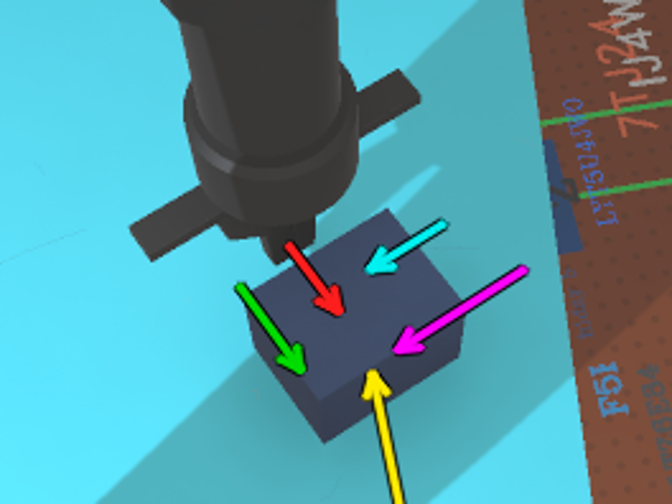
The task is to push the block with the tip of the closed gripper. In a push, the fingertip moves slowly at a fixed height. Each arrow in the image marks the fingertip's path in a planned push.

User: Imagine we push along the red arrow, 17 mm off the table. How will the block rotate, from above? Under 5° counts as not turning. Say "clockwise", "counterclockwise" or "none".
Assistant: none

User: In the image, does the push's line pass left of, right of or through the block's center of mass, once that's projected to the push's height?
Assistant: Through it

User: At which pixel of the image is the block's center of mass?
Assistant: (355, 327)

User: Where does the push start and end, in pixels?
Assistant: From (289, 246) to (338, 310)
